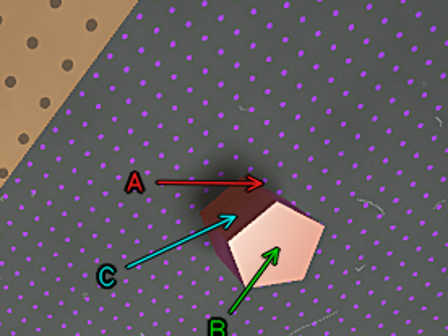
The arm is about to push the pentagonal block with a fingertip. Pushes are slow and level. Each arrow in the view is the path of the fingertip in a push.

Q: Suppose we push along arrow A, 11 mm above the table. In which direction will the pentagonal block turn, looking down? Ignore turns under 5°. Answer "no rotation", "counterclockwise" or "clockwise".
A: clockwise
